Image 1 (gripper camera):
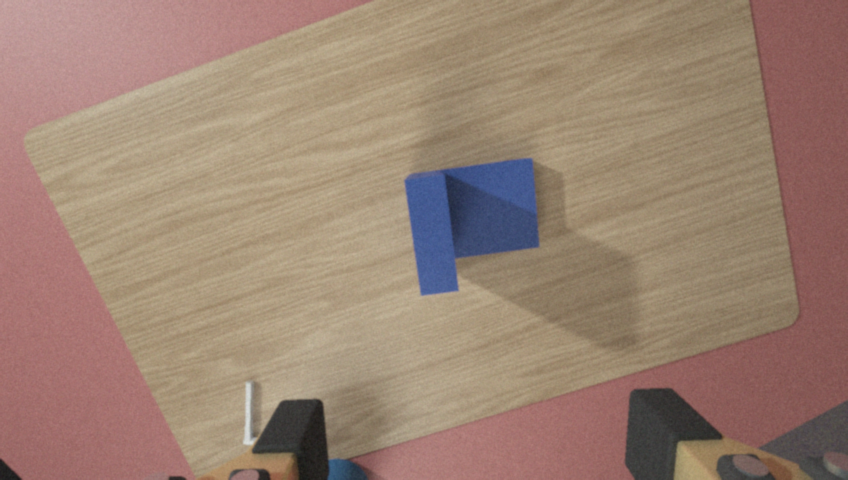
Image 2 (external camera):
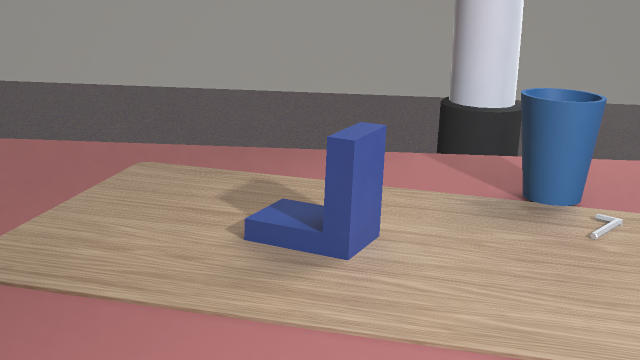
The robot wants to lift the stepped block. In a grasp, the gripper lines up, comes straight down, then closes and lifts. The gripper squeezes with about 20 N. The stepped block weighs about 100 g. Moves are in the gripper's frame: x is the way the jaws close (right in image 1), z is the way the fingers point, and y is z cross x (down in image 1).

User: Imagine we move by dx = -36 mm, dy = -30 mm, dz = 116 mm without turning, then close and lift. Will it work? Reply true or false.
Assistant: false

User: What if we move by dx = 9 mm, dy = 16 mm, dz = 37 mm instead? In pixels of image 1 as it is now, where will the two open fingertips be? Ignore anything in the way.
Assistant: (386, 403) and (596, 397)

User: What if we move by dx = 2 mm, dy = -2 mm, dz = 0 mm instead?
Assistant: (334, 429) and (634, 420)

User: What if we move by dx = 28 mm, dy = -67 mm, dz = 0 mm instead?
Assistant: (438, 132) and (788, 120)

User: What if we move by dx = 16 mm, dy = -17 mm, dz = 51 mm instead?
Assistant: (402, 291) and (601, 284)
